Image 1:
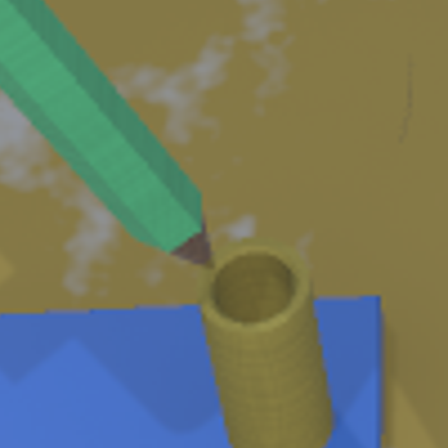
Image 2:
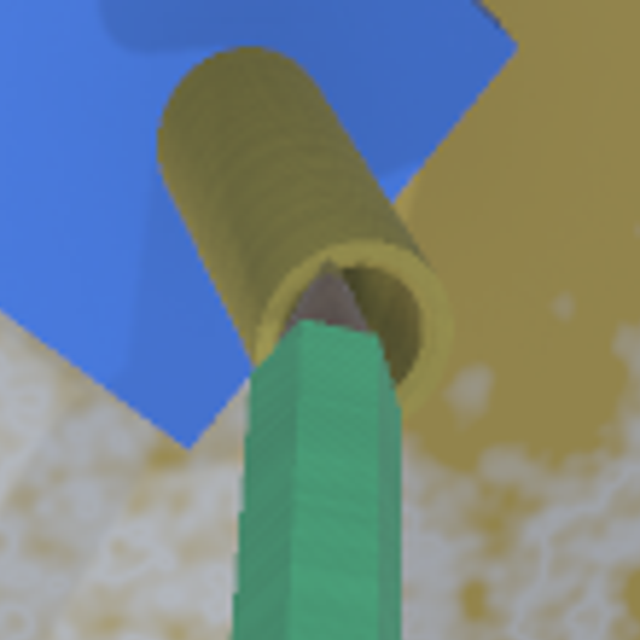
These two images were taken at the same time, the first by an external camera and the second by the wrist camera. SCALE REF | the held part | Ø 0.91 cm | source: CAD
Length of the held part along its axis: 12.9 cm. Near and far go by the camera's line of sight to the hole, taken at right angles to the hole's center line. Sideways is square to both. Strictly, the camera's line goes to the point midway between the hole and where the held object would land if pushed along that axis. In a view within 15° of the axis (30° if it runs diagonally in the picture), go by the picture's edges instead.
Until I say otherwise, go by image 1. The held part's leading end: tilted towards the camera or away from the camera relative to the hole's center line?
away
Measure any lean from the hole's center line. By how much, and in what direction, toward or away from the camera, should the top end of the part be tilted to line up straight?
8.0° away from the camera
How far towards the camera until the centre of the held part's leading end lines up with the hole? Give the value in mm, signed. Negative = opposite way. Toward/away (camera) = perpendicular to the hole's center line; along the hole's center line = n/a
3.6
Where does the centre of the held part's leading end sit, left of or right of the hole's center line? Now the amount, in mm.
left, 4.3 mm
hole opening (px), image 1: [252, 284]
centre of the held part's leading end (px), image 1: [210, 266]
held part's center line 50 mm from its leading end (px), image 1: [73, 105]
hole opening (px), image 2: [355, 343]
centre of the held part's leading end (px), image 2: [329, 266]
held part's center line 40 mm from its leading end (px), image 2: [319, 598]
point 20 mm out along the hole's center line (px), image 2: [436, 490]
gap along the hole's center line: 0.3 mm
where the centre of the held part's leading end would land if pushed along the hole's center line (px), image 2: [328, 265]
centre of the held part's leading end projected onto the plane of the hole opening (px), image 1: [211, 267]
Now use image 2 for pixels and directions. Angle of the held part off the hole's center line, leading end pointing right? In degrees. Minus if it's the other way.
12.9
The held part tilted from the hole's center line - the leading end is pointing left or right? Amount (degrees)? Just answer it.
right, 12.9°
